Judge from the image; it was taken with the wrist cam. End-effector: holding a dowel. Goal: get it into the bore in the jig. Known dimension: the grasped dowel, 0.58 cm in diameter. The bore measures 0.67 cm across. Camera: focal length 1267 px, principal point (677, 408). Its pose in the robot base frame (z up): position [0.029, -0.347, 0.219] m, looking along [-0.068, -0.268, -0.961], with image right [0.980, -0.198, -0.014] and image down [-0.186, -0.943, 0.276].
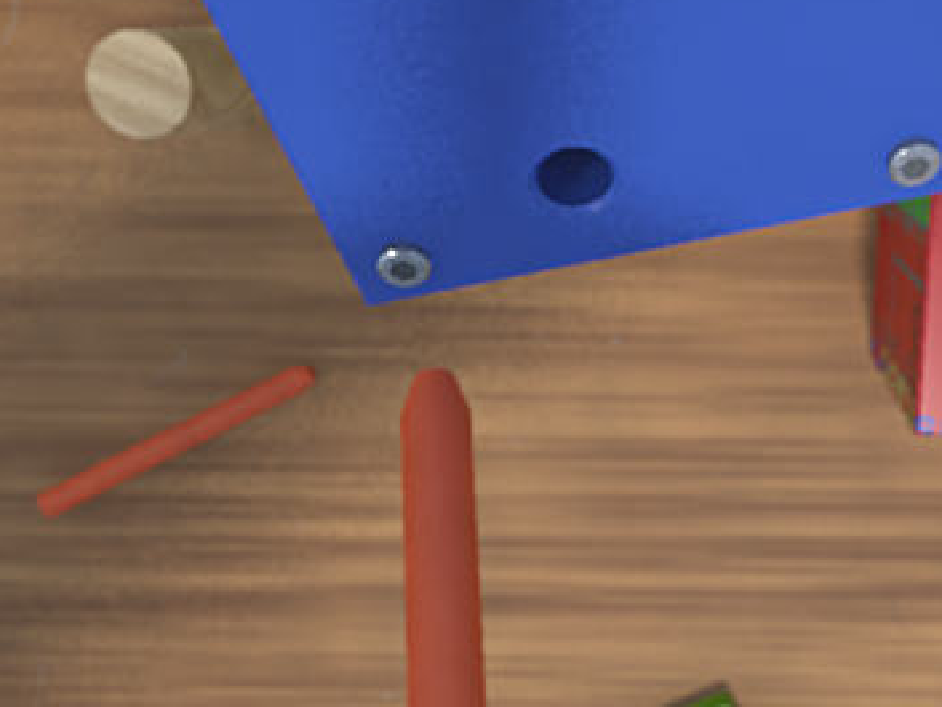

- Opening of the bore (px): (575, 182)
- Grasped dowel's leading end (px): (434, 377)
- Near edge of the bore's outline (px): (576, 152)
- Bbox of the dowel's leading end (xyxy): [414, 368, 454, 386]
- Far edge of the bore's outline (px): (574, 211)
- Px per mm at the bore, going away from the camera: 8.9
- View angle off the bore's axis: 41 degrees
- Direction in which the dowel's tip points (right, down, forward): [-0.12, -0.90, 0.43]
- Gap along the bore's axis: 14 mm
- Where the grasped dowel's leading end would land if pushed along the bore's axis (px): (437, 260)
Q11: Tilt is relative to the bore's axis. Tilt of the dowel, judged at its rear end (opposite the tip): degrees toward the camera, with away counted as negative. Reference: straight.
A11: -13°
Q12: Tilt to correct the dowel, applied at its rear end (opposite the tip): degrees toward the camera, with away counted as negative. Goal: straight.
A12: 13°
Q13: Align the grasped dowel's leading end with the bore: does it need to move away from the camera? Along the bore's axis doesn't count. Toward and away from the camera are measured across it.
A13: No
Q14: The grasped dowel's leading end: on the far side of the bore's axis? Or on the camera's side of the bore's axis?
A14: Far side
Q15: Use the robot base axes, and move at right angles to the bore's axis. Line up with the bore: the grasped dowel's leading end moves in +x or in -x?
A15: +x
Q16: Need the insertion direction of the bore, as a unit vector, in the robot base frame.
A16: [0.00, 0.58, -0.81]
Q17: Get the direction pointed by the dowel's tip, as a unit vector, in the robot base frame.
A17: [0.02, 0.75, -0.66]
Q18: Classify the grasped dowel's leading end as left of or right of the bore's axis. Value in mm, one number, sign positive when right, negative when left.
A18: -12
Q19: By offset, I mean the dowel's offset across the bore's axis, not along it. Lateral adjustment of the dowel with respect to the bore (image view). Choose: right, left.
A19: Right
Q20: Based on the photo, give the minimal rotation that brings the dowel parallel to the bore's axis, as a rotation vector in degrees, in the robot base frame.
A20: [-13, 1, 1]
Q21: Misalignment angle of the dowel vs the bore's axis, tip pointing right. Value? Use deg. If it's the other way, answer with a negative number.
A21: -2
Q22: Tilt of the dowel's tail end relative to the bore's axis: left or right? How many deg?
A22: Right, 2 degrees
